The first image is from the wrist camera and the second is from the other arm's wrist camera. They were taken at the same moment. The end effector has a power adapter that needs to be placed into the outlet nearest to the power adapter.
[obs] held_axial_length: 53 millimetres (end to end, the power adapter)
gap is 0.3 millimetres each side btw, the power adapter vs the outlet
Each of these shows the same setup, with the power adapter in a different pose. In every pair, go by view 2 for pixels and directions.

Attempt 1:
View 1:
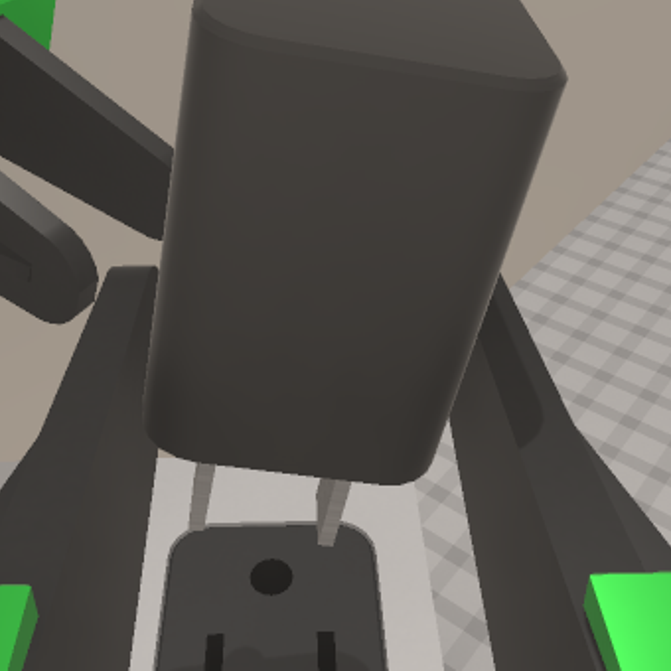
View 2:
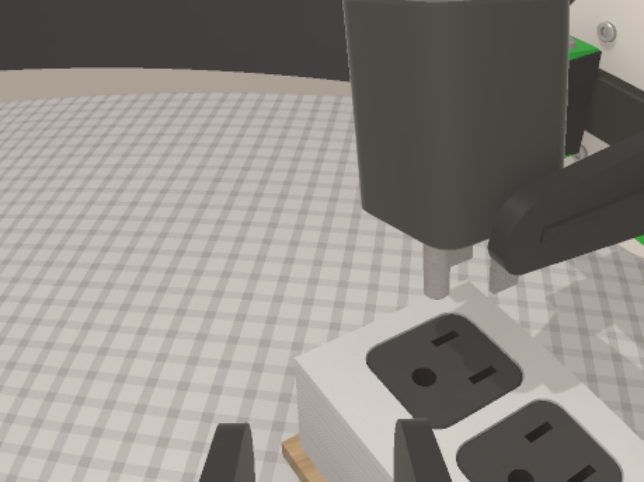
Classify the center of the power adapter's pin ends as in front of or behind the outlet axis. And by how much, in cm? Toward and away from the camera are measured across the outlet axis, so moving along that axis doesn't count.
In front, 0.02 cm
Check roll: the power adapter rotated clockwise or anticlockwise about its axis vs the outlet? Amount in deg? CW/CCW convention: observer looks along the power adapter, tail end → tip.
0 degrees
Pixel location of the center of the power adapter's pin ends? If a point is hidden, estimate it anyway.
(460, 283)
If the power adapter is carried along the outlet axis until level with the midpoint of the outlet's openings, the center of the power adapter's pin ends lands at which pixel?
(444, 366)
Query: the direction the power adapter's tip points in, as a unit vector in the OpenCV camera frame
[0.11, 0.77, 0.62]
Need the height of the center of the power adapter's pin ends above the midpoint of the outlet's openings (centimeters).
2.33 cm

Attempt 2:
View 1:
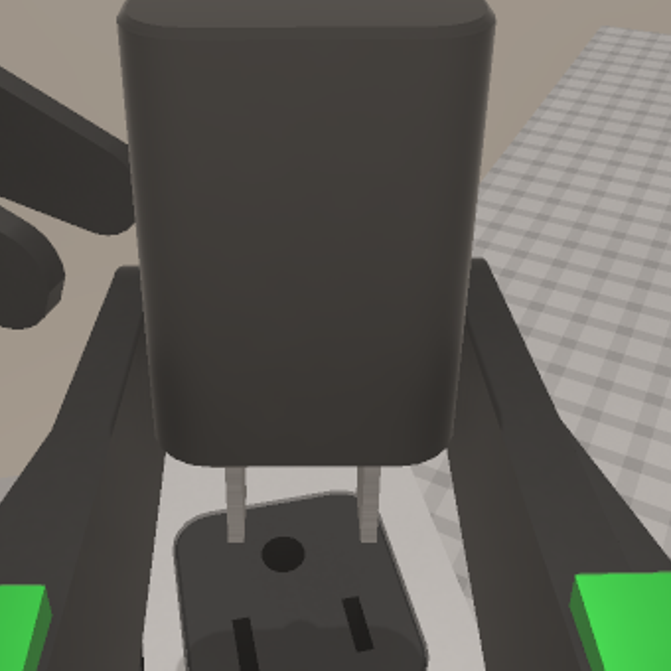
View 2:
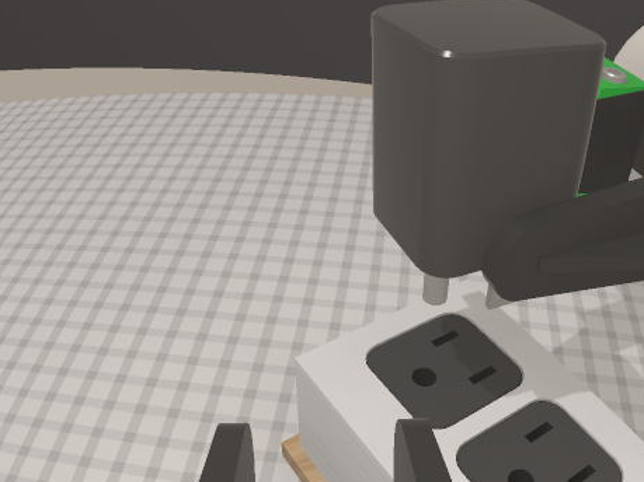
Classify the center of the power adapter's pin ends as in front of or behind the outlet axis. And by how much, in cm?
Behind, 0.19 cm
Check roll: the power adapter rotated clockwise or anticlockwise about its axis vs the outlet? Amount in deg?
Clockwise, 11 degrees
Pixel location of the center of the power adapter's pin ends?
(461, 291)
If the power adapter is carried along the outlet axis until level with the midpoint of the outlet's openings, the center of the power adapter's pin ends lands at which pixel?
(447, 359)
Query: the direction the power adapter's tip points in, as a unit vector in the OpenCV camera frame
[0.06, 0.66, 0.75]
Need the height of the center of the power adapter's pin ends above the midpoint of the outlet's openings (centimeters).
1.97 cm

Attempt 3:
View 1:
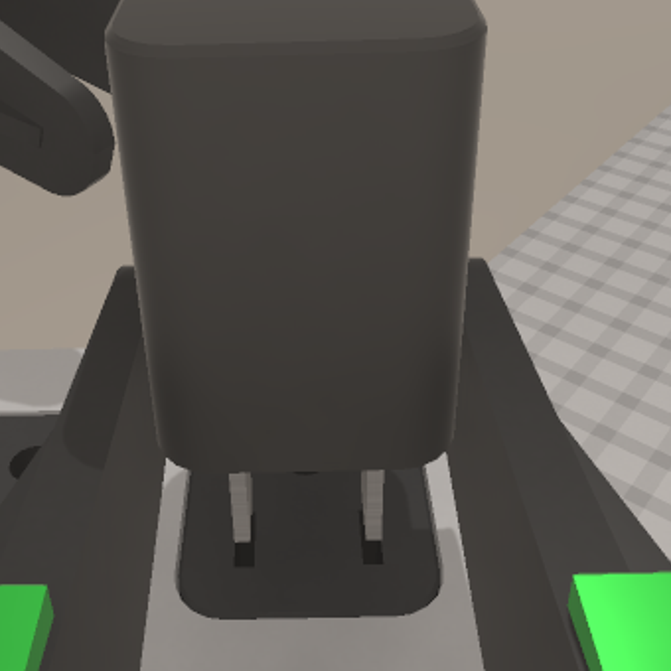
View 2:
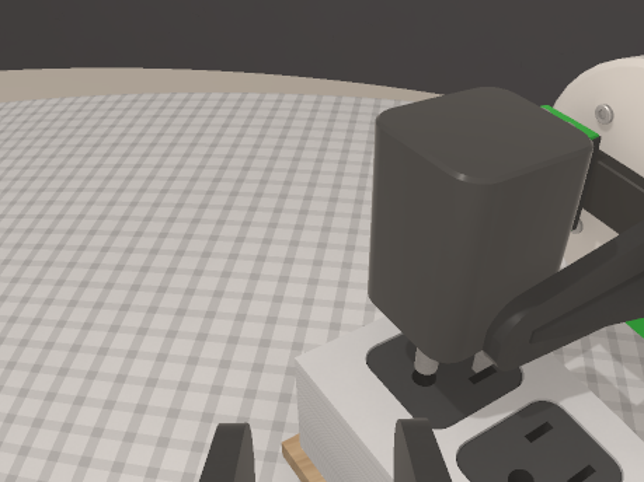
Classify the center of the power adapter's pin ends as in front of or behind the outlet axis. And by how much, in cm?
0.00 cm
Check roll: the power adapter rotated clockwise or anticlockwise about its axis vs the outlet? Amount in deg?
0 degrees
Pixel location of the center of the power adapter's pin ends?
(447, 356)
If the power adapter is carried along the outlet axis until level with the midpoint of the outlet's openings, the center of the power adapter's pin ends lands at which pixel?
(445, 365)
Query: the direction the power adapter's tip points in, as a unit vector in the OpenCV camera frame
[0.02, 0.65, 0.76]
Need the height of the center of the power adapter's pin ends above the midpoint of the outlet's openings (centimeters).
0.29 cm

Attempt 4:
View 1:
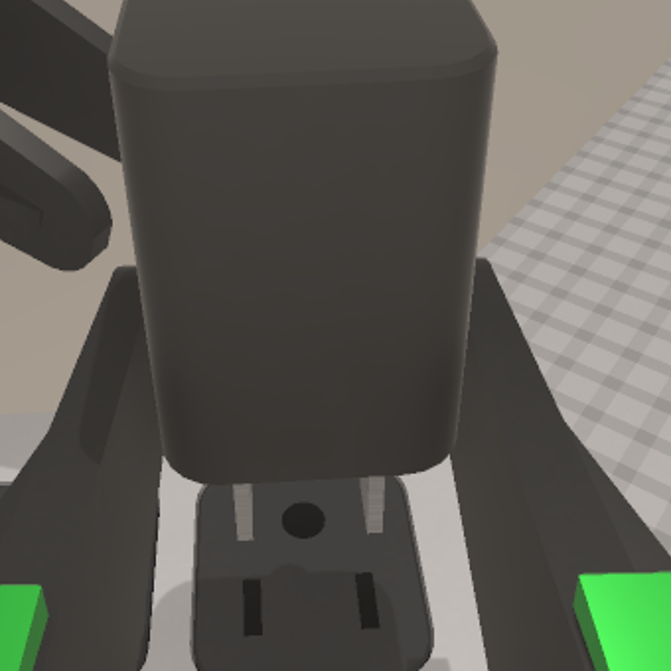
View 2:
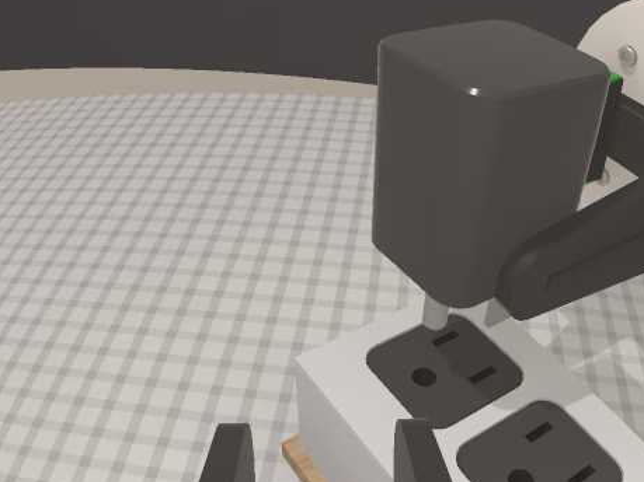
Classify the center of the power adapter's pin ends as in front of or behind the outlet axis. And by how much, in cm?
Behind, 0.02 cm
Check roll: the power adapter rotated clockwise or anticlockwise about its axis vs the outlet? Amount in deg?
0 degrees
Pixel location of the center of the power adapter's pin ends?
(457, 311)
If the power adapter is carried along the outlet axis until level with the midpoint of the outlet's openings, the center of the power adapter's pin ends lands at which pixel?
(446, 365)
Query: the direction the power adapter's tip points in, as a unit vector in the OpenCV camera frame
[0.02, 0.65, 0.76]
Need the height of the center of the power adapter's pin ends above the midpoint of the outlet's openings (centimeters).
1.58 cm

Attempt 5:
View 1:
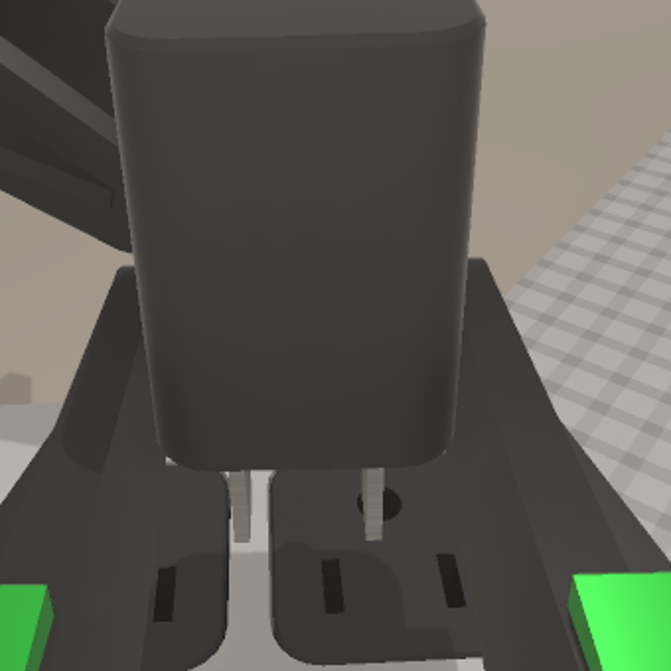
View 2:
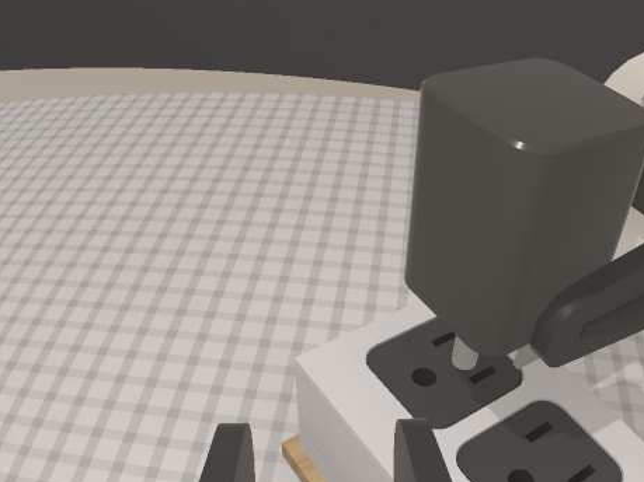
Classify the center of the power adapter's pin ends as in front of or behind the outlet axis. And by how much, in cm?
In front, 0.46 cm
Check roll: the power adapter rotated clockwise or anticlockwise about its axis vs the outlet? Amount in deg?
Clockwise, 2 degrees
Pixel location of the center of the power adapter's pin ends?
(486, 351)
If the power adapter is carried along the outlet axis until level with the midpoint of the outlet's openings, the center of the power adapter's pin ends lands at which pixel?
(476, 389)
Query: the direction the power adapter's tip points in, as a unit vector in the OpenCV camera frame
[0.02, 0.65, 0.76]
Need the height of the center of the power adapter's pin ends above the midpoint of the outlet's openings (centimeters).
1.18 cm

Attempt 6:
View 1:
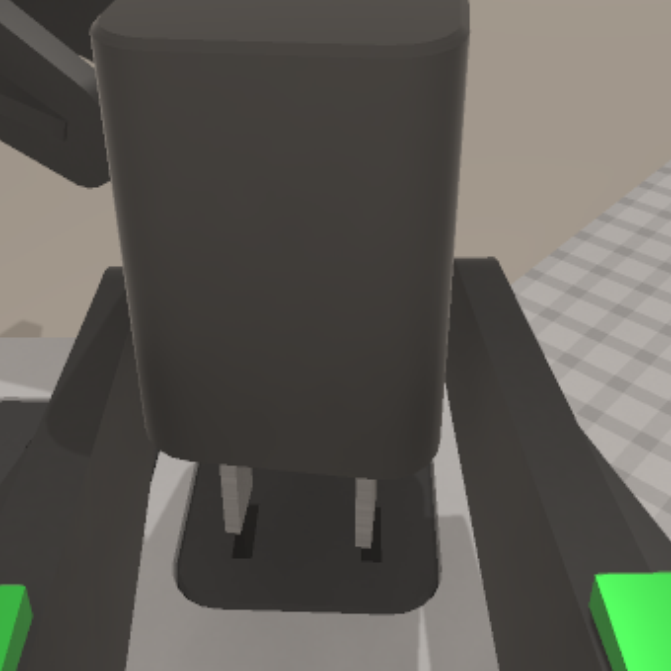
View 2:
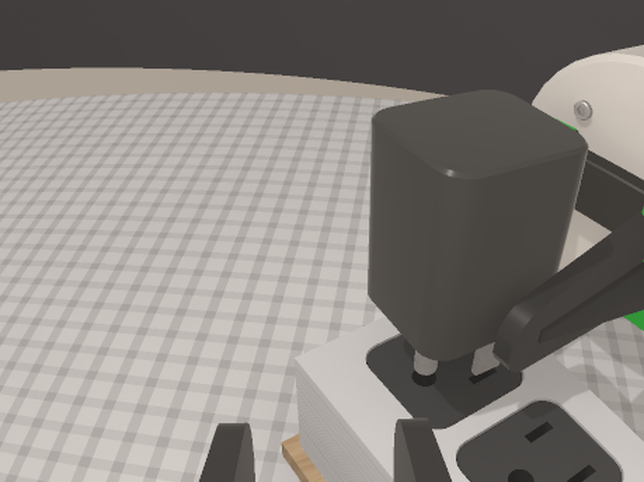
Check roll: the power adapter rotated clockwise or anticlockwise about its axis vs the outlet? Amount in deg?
Clockwise, 4 degrees
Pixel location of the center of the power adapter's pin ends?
(447, 358)
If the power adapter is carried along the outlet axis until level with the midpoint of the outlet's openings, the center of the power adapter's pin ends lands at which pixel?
(446, 365)
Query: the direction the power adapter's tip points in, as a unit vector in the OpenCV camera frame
[0.03, 0.67, 0.74]
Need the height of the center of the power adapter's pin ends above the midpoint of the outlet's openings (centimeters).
0.23 cm
